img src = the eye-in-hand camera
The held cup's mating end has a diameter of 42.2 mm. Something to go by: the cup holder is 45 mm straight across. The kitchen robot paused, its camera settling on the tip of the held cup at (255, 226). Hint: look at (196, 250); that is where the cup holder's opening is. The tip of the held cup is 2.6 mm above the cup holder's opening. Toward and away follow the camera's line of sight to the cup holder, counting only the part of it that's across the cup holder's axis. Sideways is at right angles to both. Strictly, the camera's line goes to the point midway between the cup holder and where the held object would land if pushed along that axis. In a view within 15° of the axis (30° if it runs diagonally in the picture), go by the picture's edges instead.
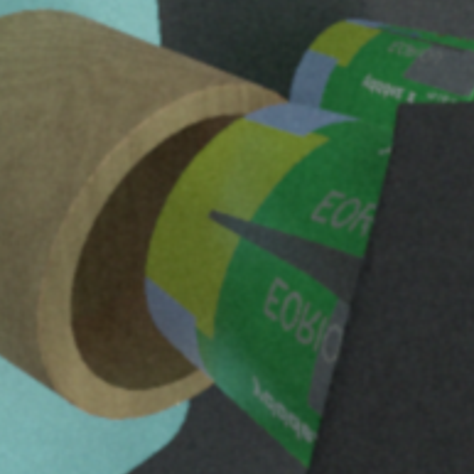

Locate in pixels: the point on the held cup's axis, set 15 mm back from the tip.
(320, 261)

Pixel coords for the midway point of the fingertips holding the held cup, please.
(462, 285)

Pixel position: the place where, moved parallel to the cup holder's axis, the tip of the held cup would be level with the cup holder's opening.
(244, 221)

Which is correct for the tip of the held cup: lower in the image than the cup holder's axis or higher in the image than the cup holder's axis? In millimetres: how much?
7.2 mm higher

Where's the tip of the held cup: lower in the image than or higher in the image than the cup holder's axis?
Higher

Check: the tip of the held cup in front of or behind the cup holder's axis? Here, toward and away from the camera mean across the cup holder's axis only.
Behind

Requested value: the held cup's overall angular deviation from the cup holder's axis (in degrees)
1
